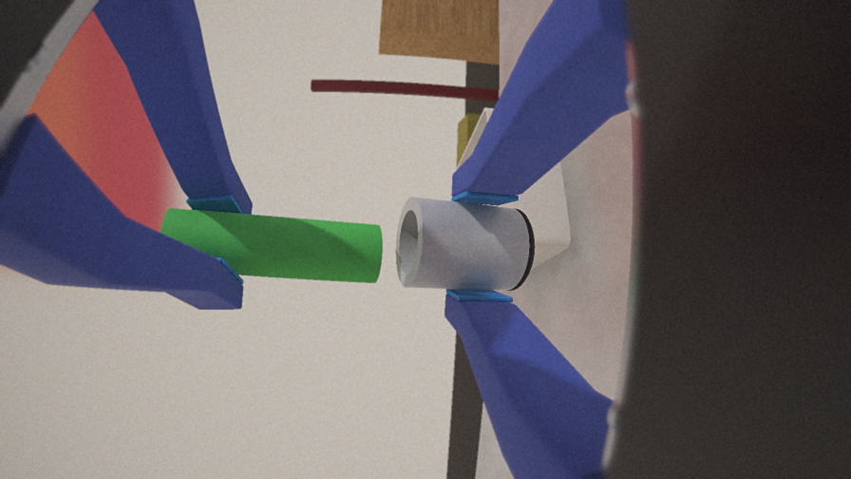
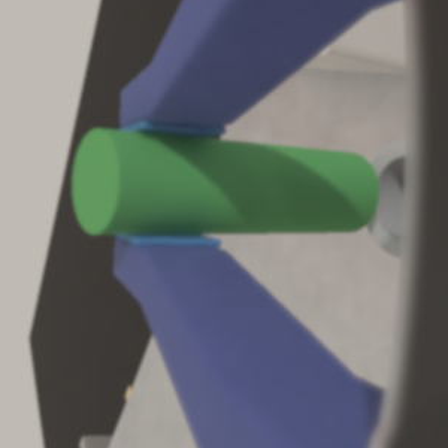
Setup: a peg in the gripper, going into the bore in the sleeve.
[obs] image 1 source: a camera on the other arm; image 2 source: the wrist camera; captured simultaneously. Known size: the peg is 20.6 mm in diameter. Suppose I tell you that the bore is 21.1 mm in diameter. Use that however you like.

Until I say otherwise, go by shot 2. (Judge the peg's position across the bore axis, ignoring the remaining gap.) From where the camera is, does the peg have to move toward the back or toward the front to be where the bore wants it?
front

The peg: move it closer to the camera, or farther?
Closer

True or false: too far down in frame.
False
